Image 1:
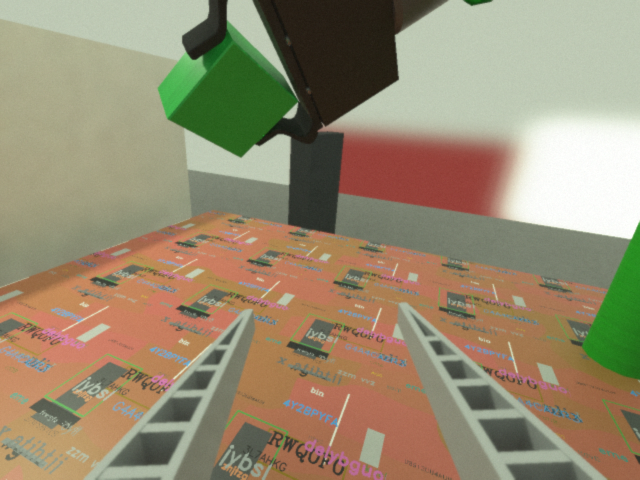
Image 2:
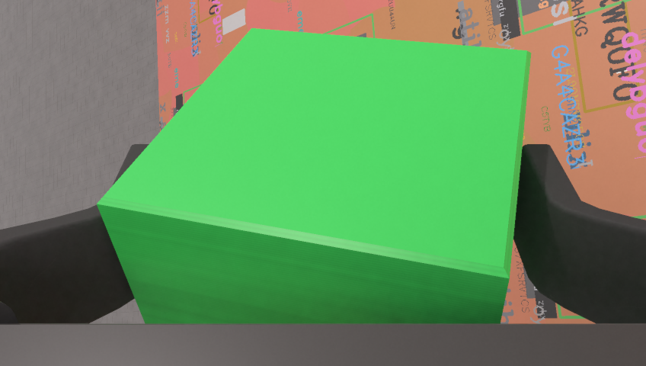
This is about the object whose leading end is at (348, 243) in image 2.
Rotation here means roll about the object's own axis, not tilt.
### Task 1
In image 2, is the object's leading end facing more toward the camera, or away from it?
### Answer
away
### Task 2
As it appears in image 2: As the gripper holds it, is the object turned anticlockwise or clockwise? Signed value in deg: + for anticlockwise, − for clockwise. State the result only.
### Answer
-17
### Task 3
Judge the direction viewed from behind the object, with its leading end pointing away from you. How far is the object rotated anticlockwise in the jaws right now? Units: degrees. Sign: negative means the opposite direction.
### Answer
-17
